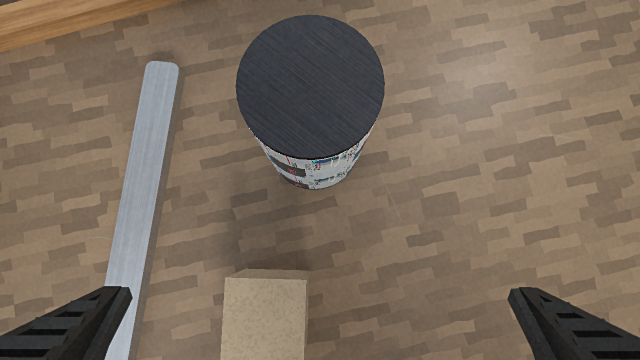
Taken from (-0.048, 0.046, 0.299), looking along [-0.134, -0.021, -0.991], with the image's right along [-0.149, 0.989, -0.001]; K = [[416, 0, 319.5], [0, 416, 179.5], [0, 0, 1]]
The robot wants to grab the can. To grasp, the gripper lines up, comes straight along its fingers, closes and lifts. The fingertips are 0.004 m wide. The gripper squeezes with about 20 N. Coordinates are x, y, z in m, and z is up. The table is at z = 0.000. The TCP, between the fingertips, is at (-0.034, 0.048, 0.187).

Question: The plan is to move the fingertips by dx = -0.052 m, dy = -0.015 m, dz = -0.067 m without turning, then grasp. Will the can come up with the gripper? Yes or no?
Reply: No
